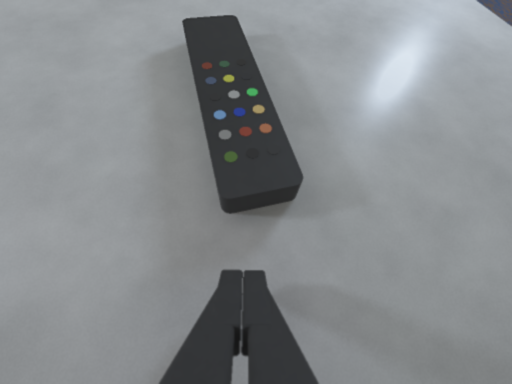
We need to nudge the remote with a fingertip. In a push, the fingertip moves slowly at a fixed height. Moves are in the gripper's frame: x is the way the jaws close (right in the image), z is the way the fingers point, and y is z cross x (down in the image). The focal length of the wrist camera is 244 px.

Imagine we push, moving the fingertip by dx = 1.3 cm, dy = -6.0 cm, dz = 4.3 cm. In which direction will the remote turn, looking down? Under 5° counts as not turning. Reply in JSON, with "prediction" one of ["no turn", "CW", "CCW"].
{"prediction": "CCW"}
